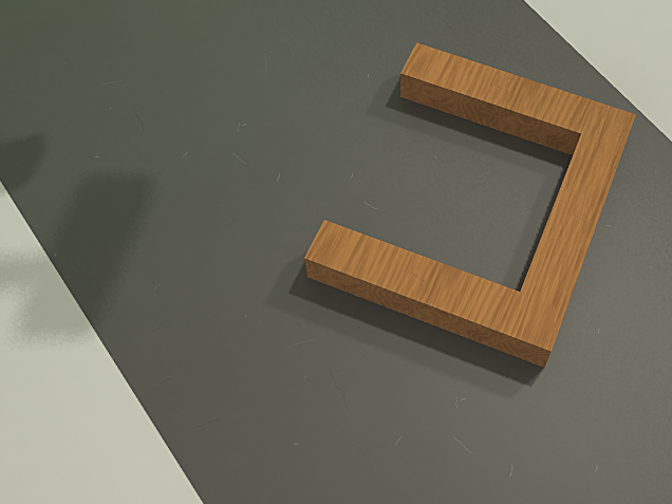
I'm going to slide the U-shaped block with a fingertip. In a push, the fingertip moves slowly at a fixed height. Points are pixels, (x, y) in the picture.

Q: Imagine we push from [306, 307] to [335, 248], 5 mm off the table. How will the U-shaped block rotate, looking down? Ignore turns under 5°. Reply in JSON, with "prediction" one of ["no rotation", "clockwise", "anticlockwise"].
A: {"prediction": "clockwise"}
